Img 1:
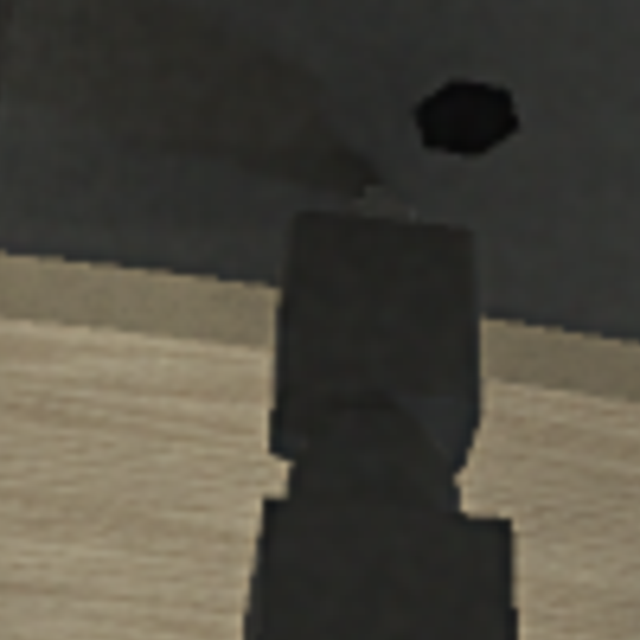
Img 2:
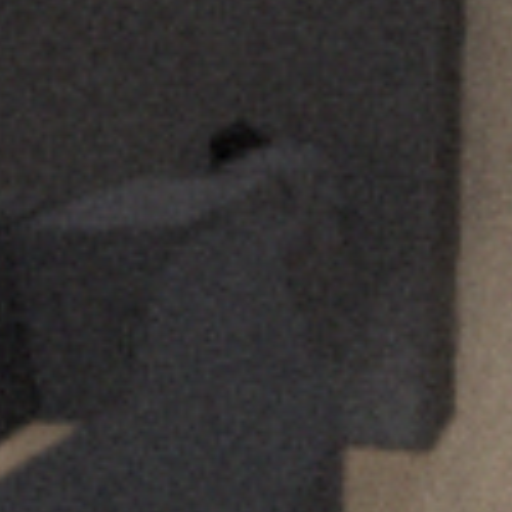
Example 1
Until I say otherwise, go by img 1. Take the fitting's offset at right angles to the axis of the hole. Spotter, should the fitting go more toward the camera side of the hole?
Yes
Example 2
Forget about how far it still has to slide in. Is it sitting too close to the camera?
No
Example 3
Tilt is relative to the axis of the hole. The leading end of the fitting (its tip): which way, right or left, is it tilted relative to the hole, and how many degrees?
Right, 2.3°
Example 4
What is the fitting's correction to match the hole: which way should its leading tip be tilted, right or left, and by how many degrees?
Left, 2.3 degrees
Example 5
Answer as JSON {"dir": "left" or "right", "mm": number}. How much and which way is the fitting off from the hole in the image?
{"dir": "left", "mm": 8.1}
